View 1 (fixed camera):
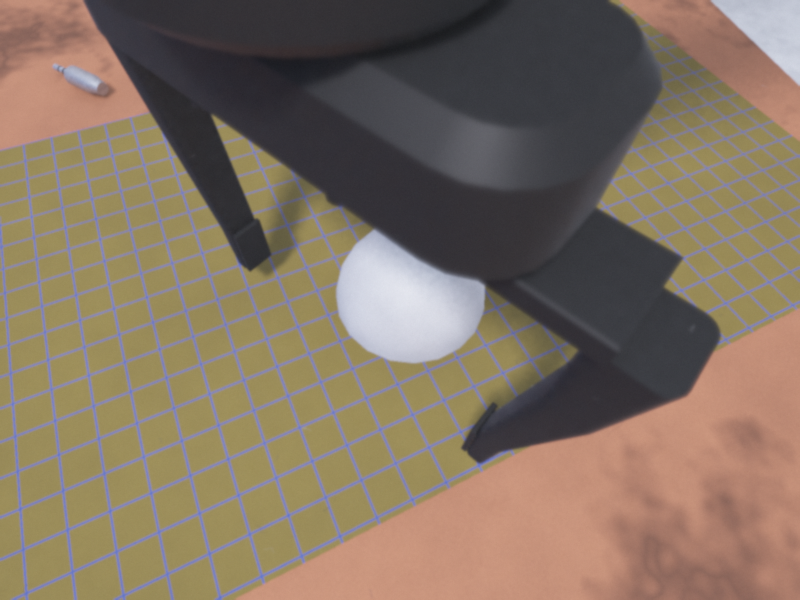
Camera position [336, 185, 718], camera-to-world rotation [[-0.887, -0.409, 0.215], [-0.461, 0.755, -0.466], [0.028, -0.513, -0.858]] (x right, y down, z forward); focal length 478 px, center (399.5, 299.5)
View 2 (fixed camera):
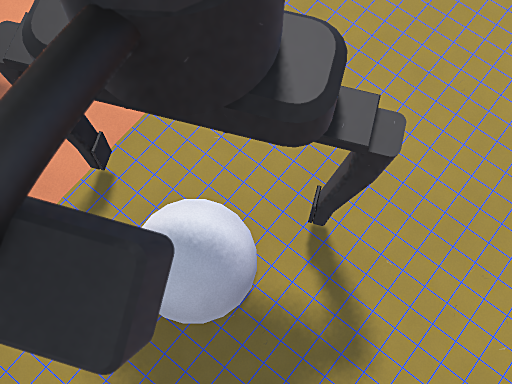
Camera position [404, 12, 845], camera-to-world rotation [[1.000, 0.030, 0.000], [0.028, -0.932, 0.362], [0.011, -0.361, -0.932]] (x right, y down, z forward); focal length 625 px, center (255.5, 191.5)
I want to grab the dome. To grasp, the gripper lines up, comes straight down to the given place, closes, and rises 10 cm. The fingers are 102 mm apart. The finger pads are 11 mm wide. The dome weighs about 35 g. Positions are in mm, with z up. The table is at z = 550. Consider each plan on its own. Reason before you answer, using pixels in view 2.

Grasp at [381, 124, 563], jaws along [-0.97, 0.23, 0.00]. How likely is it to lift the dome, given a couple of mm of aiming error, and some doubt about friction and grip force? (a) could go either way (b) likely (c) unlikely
Open fingertips: [108, 161] and [310, 211]
Their height above the table: 13 mm
Way in: clear.
Between the pads: nothing. They close 2 mm to the side of it.
Answer: c

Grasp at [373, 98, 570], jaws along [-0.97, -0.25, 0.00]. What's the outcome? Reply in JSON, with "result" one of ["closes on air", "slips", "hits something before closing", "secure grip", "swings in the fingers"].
Open fingertips: [75, 253] and [294, 208]
Their height above the table: 20 mm
Way in: clear.
The fingers overlap it by 10 mm from their tips.
They meet a corner or a slope.
That's too steep for friction to hold.
Answer: {"result": "slips"}
